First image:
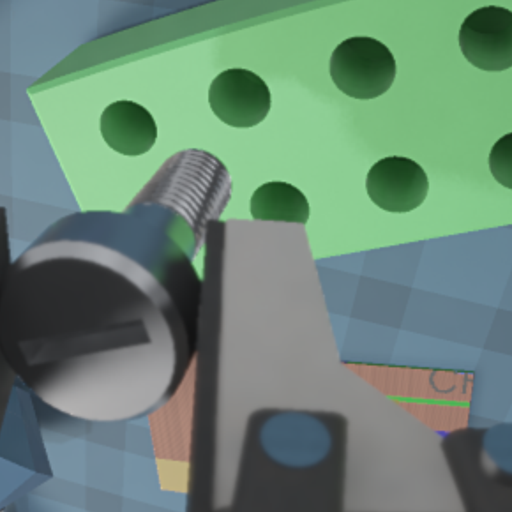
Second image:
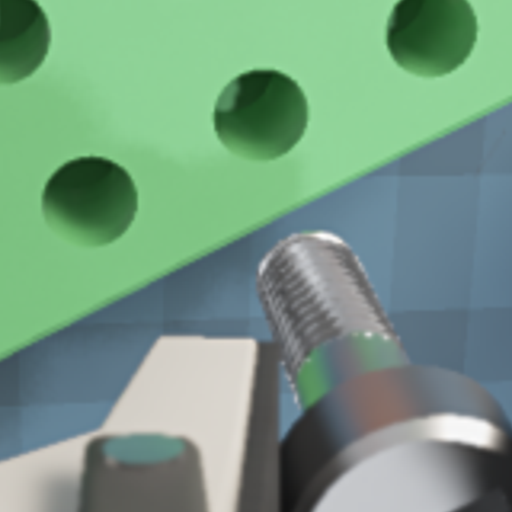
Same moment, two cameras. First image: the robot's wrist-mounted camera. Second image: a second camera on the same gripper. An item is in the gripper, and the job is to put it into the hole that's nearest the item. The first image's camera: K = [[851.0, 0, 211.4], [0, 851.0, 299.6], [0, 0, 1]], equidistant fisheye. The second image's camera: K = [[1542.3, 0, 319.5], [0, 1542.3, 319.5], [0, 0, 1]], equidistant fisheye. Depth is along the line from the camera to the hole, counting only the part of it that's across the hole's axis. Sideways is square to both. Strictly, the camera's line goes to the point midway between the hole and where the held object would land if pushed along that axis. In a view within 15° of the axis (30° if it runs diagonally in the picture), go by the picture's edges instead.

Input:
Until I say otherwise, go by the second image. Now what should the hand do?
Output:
Tilt the item's tail end 3° right and 5° closer to the camera, pivoting on its tip. Move the item 5 mm right and 2 mm closer to the camera. Then slide it straight in.
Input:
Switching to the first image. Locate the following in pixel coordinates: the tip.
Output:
[196, 182]
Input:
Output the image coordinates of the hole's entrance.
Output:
[239, 98]
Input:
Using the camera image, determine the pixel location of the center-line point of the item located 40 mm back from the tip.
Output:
[83, 341]
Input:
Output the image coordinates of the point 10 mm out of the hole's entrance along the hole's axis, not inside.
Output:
[225, 119]
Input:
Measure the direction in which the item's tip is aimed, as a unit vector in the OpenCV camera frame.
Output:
[0.24, -0.47, 0.85]
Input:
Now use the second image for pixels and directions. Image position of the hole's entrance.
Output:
[261, 115]
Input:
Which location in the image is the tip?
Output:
[307, 277]
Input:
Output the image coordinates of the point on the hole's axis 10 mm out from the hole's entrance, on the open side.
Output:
[277, 139]
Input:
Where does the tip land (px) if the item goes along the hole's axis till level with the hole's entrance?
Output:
[235, 151]
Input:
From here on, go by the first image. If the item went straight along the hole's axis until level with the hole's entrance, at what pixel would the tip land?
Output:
[258, 79]
